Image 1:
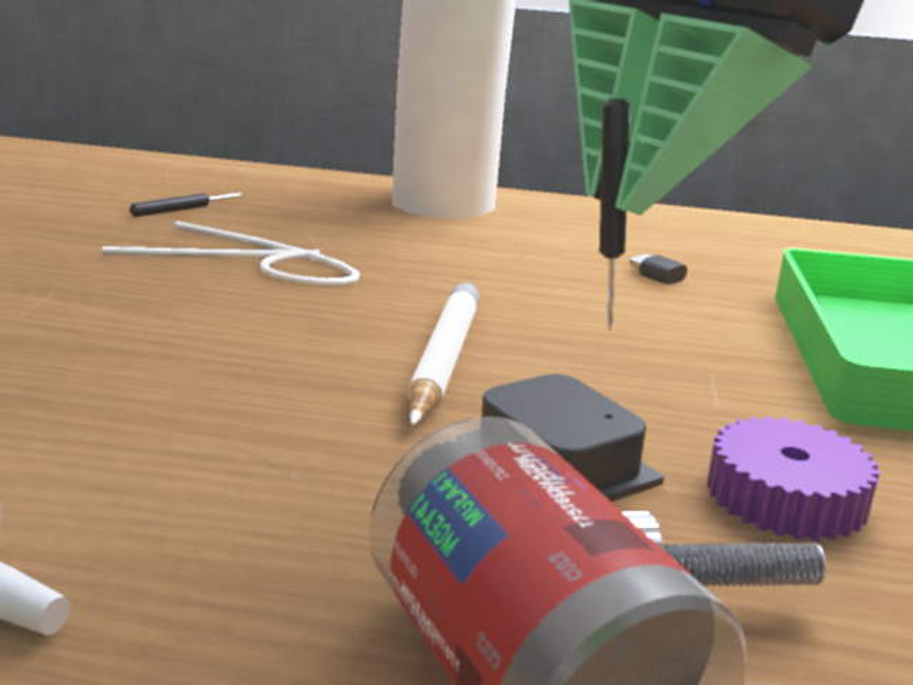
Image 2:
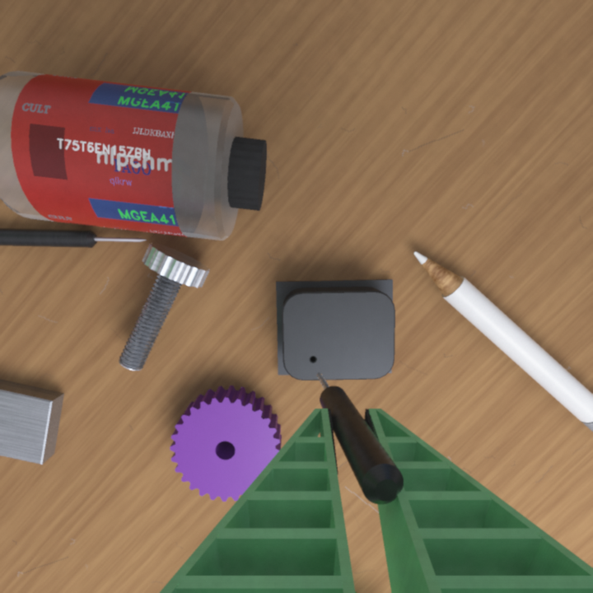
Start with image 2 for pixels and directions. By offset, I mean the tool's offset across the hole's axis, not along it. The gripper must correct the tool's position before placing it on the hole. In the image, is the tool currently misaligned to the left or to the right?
To the right
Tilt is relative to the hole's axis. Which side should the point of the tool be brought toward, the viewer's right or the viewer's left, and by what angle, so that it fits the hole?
The viewer's right, 7°
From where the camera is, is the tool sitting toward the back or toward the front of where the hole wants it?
front
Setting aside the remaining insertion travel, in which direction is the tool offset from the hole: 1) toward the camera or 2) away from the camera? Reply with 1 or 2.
1
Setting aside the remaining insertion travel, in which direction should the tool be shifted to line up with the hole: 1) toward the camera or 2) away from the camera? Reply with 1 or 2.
2
